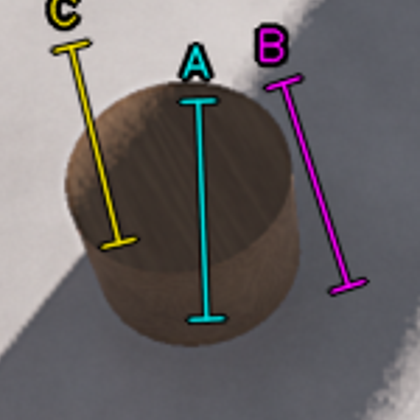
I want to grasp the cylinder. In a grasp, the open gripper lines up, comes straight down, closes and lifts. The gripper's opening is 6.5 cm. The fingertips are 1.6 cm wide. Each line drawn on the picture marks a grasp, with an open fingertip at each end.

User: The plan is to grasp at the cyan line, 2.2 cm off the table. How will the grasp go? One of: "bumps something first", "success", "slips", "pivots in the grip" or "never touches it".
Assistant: success
